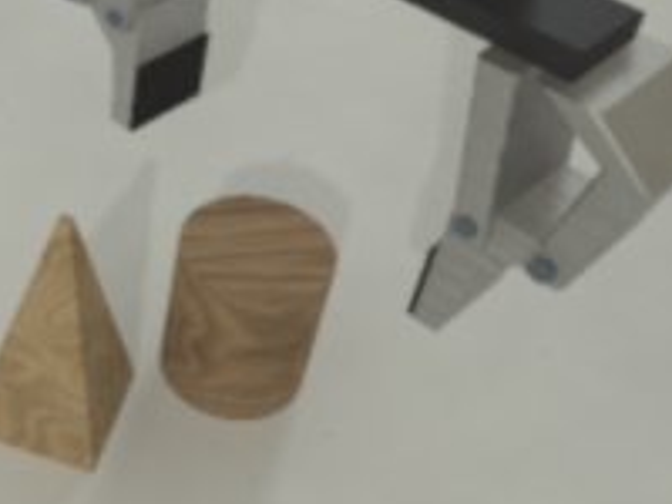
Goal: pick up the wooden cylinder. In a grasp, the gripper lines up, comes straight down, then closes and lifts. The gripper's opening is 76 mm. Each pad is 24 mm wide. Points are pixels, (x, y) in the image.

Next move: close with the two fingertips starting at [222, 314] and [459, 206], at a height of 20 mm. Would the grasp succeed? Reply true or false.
false
